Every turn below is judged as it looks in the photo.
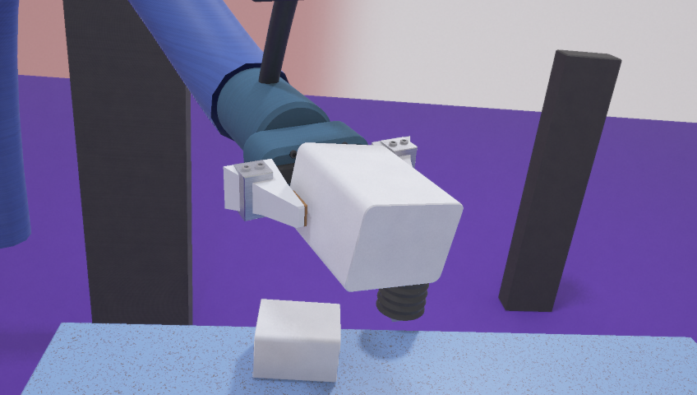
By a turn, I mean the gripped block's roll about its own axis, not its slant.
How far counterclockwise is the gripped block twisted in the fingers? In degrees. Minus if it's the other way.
-11
